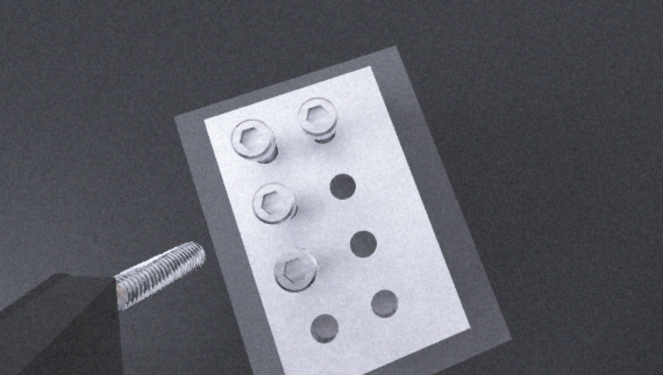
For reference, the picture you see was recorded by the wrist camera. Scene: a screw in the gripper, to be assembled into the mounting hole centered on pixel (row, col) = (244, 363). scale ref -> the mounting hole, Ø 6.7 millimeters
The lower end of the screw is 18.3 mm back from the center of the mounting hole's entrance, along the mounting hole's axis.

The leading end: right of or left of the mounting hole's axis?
left
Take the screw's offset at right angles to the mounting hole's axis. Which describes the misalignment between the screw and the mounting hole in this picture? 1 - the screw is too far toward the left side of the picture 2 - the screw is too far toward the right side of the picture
1
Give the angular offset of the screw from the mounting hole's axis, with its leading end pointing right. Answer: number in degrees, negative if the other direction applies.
15
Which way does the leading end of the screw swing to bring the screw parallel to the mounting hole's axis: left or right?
left
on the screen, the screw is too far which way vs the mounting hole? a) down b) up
a
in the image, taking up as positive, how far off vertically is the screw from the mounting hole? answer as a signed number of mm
-2.3 mm
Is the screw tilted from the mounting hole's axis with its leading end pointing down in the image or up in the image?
up
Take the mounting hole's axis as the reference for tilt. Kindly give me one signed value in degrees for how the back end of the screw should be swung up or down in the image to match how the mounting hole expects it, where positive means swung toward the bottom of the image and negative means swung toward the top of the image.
-16°
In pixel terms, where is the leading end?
(192, 255)
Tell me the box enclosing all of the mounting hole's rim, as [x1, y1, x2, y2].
[349, 230, 376, 257]
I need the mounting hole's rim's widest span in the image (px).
27
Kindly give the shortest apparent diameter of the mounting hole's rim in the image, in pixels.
27
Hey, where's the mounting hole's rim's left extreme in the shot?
(349, 244)
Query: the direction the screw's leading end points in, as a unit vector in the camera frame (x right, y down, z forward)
[0.16, -0.08, 0.98]
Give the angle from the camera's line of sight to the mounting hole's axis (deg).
0
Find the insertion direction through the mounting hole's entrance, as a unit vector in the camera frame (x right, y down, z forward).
[-0.10, 0.20, 0.97]
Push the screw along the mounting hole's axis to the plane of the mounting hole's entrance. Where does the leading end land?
(218, 253)
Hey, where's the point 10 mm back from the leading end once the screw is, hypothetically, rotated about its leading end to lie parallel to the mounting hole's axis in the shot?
(175, 256)
